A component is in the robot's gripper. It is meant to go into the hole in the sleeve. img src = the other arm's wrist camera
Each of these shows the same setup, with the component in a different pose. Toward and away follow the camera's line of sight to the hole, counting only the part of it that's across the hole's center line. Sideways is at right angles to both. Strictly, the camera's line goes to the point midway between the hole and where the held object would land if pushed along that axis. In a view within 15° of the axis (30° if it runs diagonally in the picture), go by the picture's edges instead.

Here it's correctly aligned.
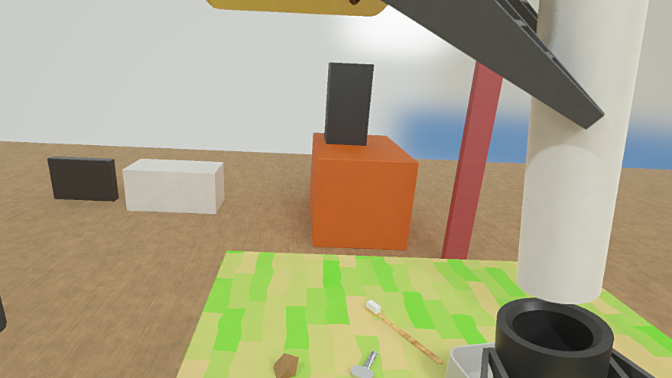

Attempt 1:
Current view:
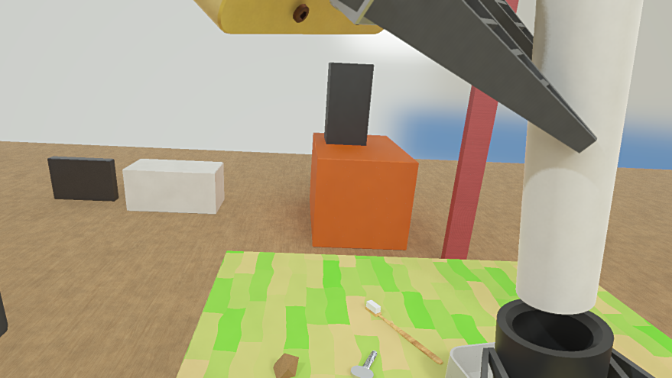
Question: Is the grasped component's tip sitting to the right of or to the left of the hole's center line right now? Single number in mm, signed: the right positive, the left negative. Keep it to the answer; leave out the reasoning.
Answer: -0.3

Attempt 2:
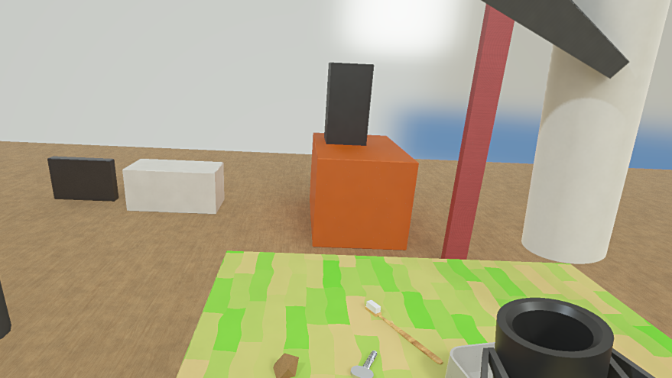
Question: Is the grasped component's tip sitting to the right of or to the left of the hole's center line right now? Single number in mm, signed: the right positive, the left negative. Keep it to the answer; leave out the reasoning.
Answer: 0.2

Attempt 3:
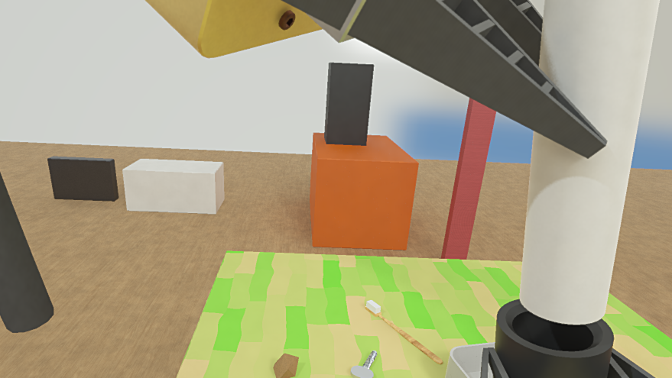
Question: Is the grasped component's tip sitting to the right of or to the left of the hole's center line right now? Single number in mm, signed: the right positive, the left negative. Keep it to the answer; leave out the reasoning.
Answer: 1.4
